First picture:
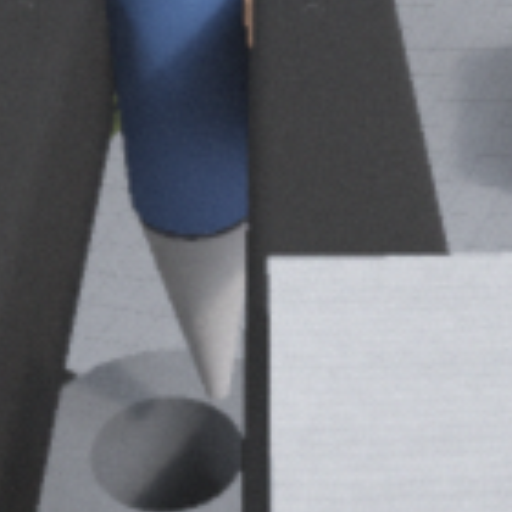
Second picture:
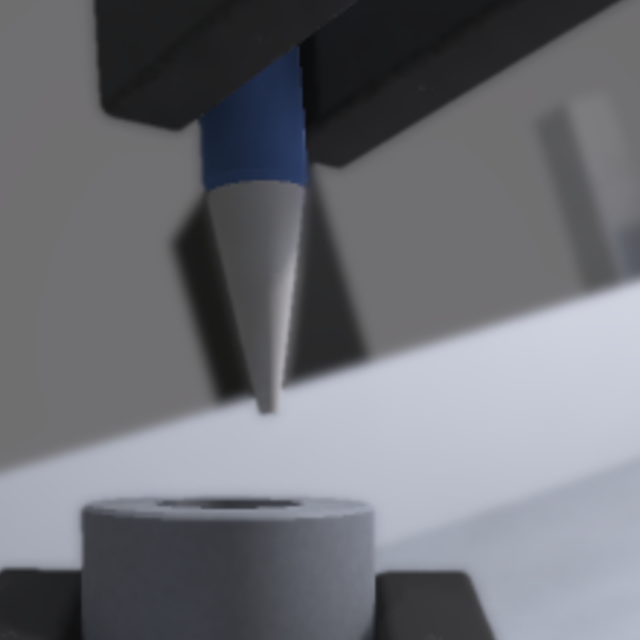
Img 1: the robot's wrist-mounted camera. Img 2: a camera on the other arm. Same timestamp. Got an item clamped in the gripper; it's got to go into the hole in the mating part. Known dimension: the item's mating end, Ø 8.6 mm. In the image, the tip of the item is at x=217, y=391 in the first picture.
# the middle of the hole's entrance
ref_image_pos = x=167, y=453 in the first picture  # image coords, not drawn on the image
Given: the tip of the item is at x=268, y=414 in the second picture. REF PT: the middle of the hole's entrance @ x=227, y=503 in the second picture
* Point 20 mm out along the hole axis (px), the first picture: x=139, y=288
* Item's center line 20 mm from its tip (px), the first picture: x=195, y=193
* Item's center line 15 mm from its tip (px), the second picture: x=258, y=239
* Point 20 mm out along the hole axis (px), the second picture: x=228, y=259
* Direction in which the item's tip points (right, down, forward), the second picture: [0.06, 0.99, -0.14]
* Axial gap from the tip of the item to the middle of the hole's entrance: 7.3 mm
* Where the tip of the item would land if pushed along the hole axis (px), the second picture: x=268, y=501
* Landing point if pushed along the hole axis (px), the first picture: x=224, y=447
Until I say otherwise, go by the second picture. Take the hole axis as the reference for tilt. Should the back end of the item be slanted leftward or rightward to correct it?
It should be slanted rightward.
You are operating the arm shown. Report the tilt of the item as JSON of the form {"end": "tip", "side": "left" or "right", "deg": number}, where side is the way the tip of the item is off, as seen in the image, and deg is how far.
{"end": "tip", "side": "right", "deg": 4}
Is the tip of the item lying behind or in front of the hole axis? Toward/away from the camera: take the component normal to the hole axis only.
Behind
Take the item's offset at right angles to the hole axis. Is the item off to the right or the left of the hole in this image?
The right
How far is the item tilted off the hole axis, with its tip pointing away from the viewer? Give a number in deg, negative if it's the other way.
-5
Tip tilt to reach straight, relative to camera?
5° away from the camera.
